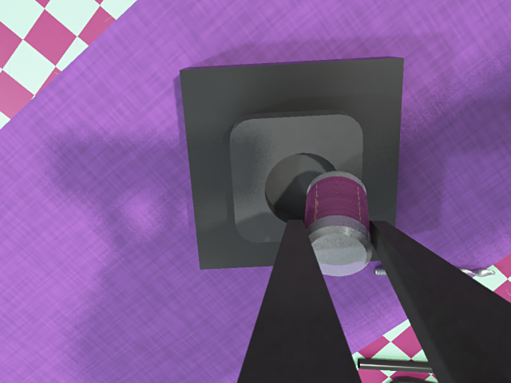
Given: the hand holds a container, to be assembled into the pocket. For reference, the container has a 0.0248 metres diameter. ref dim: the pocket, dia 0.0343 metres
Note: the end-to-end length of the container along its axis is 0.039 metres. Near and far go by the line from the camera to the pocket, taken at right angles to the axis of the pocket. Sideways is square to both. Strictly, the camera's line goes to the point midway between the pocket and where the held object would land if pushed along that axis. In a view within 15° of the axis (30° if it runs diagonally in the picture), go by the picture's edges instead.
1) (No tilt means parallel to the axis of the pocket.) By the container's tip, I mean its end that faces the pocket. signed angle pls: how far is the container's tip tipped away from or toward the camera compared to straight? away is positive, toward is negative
-12°
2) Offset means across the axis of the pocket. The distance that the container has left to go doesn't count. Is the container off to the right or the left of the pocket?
It's off to the right.
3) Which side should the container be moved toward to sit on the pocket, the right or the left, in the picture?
left
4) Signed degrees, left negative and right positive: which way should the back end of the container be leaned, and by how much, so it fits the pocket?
+15°
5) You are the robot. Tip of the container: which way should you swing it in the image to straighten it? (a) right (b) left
b
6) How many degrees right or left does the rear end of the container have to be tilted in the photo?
15° right.
